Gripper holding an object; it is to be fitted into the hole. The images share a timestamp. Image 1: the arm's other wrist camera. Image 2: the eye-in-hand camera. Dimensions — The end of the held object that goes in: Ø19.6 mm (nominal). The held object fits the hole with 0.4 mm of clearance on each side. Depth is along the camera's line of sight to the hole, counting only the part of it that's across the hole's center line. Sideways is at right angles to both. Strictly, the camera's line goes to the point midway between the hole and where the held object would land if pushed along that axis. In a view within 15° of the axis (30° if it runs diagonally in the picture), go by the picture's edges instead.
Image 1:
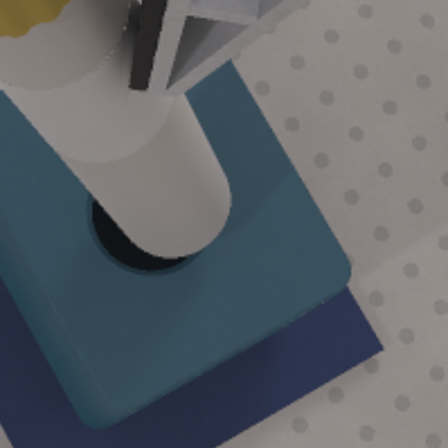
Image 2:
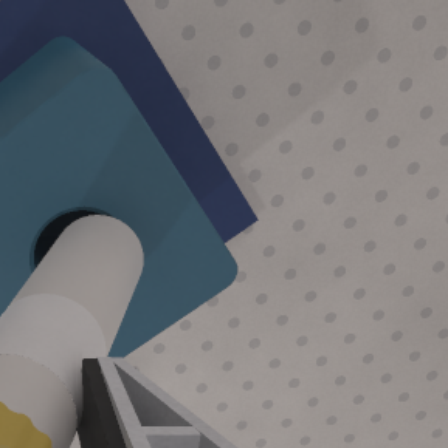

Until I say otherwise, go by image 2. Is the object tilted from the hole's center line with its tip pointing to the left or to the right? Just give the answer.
right

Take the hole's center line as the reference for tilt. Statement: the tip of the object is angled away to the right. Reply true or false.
true

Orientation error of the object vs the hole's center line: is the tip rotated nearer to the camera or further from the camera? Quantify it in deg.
11° further
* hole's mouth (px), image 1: (150, 212)
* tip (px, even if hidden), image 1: (175, 204)
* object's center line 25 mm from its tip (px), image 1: (142, 154)
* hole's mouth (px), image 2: (79, 256)
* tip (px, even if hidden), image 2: (99, 257)
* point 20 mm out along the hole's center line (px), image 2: (95, 289)
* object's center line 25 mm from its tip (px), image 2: (76, 298)
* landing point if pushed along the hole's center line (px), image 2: (95, 251)
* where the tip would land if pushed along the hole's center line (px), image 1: (171, 210)

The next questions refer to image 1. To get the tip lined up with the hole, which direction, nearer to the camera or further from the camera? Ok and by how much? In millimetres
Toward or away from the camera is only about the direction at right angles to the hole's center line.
2.3 mm nearer

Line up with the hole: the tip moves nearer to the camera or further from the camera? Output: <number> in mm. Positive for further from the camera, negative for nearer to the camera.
-2.3
